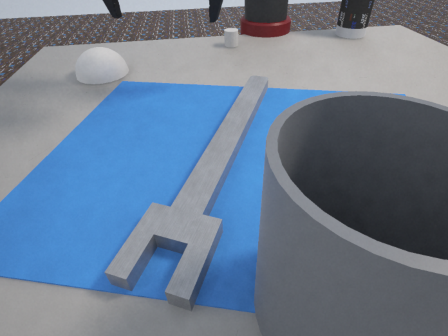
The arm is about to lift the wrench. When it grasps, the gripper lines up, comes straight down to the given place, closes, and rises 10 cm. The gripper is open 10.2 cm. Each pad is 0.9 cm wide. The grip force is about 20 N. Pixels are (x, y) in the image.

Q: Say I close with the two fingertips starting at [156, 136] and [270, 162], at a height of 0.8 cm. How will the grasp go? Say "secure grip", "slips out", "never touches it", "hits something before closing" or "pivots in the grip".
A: secure grip
